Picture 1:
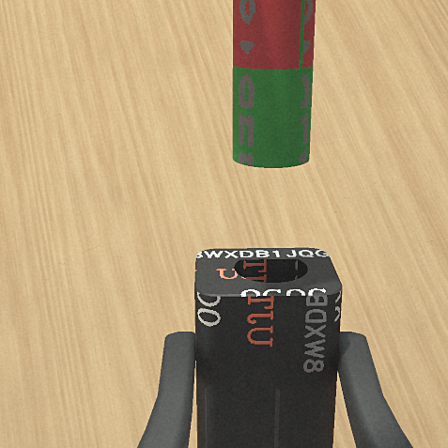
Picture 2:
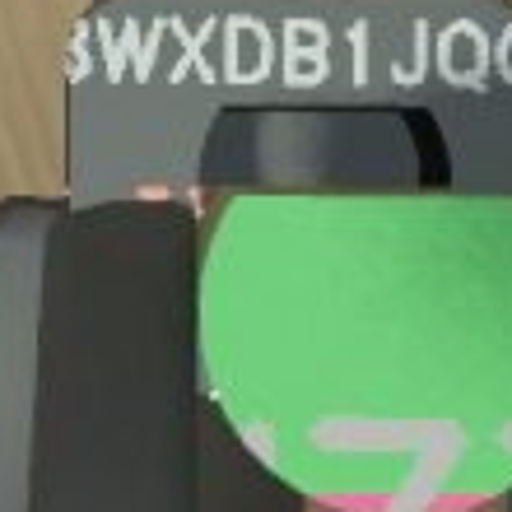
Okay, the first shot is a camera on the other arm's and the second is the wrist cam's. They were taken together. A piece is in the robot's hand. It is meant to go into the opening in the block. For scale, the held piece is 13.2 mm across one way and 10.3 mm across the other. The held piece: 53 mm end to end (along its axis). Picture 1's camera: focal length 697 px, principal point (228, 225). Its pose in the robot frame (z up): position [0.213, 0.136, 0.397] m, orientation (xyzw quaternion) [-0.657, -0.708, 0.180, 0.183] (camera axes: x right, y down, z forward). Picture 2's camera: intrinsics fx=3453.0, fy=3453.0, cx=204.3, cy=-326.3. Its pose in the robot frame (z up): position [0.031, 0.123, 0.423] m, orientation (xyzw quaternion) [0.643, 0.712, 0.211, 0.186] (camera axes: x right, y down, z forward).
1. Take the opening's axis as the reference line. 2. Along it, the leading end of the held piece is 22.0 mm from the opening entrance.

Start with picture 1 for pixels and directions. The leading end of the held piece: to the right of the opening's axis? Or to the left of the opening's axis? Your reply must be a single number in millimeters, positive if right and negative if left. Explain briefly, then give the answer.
Leading end at (270, 158), opening at (270, 267)
Gap along the axis ≈ 22.0 mm
Pushed straight in, it lands at (268, 276)
Its miss has a component of 2.3 px left
Scale that way ≈ 5.42 px/mm
Offset = 2.3 / 5.42 = 0.4 mm
=> -0.4
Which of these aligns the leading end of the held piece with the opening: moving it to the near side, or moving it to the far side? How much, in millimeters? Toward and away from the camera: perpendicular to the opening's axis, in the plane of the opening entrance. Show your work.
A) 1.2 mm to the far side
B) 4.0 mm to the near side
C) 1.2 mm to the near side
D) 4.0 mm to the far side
Leading end at (270, 158), opening at (270, 267)
Gap along the axis ≈ 22.0 mm
Pushed straight in, it lands at (268, 276)
Its miss has a component of 8.6 px to the near side
Scale that way ≈ 2.15 px/mm
Offset = 8.6 / 2.15 = 4.0 mm
=> D
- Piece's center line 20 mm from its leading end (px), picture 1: (273, 37)
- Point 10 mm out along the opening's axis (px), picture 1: (272, 217)
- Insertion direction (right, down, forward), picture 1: [0.00, 0.94, 0.33]
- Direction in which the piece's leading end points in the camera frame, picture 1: [0.00, 0.94, 0.33]
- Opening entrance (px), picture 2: (324, 180)
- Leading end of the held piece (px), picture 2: (328, 266)
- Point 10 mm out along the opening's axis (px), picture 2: (333, 181)
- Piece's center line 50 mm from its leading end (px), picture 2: (395, 309)
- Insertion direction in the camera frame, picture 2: [-0.01, 0.14, 0.99]
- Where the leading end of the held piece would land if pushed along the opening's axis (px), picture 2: (309, 254)
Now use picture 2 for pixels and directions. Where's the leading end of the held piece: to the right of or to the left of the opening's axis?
Left
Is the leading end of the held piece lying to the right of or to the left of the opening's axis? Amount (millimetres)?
Left, 0.8 mm
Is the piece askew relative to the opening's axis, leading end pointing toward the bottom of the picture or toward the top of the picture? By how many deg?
0°
